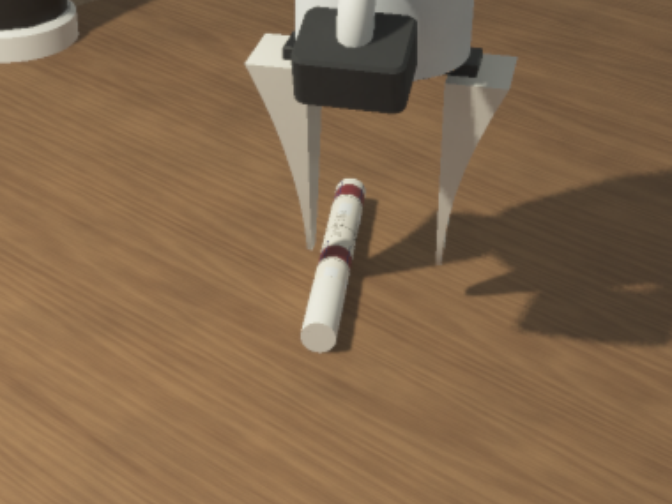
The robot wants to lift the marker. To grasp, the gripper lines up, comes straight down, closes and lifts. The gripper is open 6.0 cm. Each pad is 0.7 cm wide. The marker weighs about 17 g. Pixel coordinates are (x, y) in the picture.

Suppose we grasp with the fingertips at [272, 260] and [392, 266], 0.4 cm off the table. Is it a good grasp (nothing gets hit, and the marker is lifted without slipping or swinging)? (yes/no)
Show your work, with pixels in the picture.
Way in: clear.
The fingers overlap it by 1.2 cm from their tips.
Width at the pads: 1.5 cm
Once gripped, the pads press on it head-on.
Weight: about 17 g
Center of mass: [335, 258], 0.1 cm horizontally from the middle of where it's gripped
The pads can hold that.
Answer: yes
